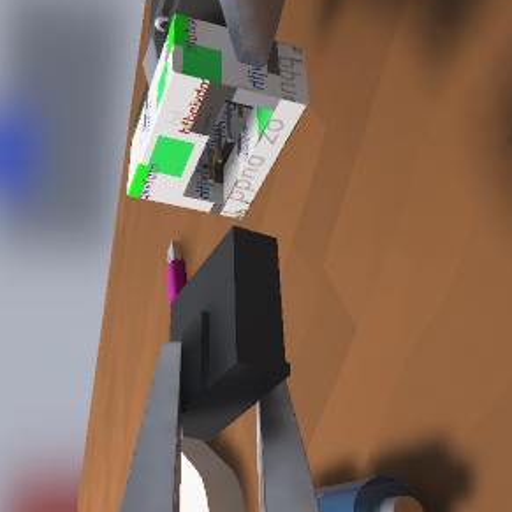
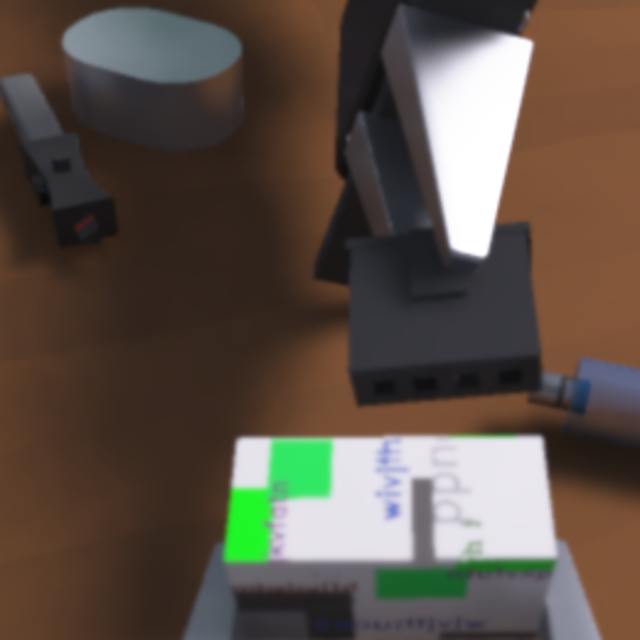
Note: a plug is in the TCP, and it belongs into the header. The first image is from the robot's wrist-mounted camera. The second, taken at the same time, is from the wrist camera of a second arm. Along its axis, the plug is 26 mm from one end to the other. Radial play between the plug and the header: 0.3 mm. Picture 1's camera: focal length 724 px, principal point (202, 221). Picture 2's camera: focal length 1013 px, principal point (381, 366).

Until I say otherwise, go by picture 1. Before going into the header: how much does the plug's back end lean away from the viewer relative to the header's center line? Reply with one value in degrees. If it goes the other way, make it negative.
0.0
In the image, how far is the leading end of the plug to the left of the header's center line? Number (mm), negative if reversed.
1
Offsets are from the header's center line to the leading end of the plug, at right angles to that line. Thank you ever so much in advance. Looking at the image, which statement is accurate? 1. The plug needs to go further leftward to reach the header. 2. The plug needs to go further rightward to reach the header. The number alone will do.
2
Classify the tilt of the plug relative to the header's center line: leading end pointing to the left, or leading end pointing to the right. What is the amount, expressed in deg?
0.0°
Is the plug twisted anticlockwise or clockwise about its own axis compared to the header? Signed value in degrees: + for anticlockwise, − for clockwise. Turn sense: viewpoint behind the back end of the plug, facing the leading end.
-7.3
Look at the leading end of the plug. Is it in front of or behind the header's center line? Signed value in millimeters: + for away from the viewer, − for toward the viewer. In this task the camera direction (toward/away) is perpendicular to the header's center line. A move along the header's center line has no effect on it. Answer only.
8
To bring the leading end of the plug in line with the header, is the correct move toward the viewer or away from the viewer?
toward
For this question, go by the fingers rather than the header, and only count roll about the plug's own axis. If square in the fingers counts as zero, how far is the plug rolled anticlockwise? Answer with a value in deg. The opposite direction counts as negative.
-25.9
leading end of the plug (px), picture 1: (220, 271)
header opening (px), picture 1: (224, 156)
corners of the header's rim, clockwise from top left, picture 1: (225, 99), (272, 111), (223, 204), (182, 196)
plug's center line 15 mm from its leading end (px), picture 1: (221, 343)
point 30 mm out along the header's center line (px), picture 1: (226, 285)
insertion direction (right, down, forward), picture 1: [0.01, -0.78, 0.63]
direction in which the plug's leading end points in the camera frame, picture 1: [0.01, -0.78, 0.63]
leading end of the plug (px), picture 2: (446, 382)
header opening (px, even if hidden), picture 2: (389, 505)
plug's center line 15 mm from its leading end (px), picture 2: (442, 304)
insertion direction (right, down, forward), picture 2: [0.00, 0.78, -0.63]
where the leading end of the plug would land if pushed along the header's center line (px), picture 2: (453, 512)
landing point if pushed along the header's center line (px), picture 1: (220, 185)
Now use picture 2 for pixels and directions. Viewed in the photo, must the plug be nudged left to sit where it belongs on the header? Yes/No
Yes
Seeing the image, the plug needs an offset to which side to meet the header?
The left
